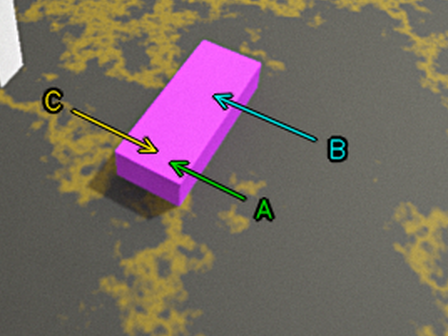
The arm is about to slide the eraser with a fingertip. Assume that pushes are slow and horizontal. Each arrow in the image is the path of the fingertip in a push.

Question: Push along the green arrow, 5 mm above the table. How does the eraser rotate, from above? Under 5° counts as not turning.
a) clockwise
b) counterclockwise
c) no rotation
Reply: a
